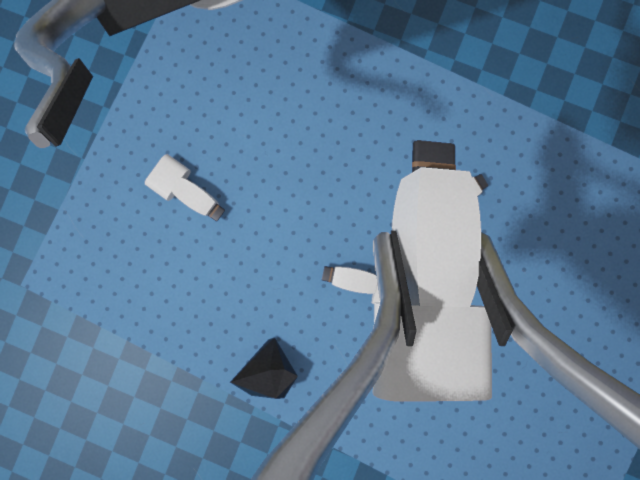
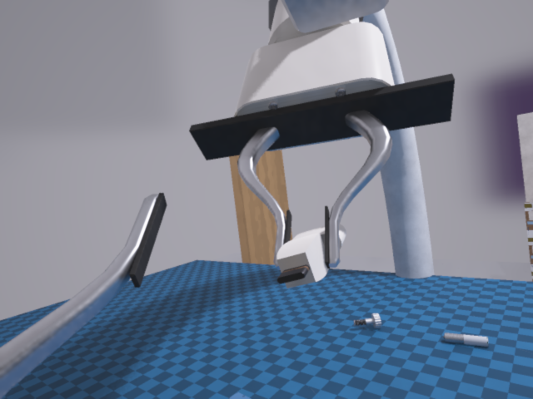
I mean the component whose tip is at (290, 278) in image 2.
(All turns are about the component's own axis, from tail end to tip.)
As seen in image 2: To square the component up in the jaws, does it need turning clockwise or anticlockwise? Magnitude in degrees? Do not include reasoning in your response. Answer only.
12° clockwise

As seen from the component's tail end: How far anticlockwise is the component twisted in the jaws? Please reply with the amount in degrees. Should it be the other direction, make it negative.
-12

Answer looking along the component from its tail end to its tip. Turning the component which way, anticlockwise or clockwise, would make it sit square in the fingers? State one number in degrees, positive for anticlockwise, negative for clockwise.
12

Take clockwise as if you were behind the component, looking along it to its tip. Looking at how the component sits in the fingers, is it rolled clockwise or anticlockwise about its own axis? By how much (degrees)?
12° clockwise
